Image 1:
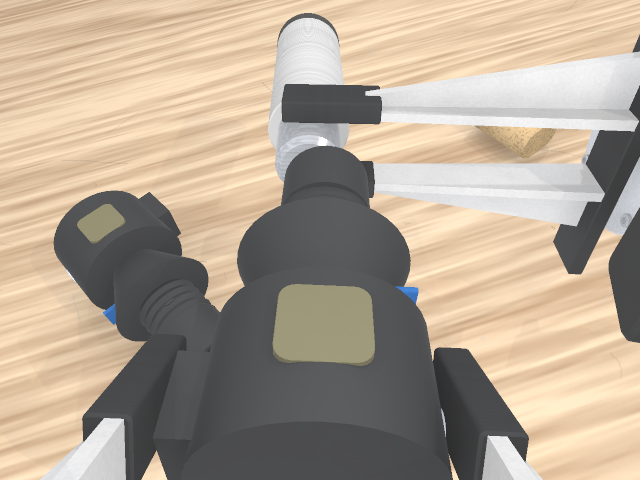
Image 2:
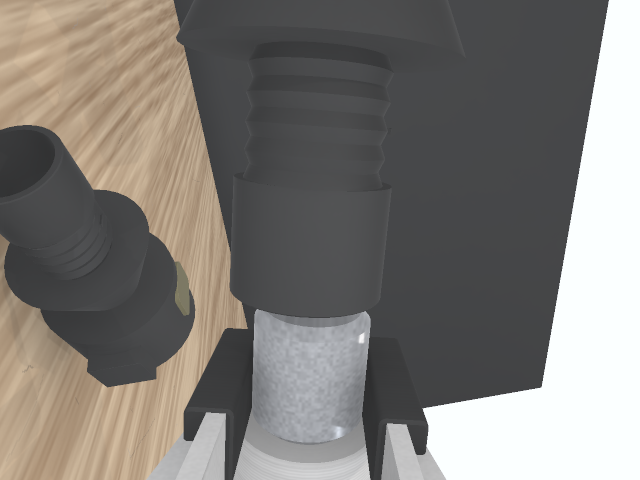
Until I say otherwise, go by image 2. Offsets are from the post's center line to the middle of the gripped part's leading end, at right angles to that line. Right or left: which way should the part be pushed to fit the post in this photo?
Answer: It should be pushed to the right.
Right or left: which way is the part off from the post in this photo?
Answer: It's off to the left.
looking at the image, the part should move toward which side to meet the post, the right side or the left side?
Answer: the right side
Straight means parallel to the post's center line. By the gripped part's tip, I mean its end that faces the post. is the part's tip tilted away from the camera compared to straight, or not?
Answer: no
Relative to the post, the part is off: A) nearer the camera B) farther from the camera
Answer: A
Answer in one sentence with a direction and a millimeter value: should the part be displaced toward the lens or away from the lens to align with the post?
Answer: It should be displaced 6 mm away from the lens.
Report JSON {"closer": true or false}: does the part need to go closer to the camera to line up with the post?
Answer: {"closer": false}
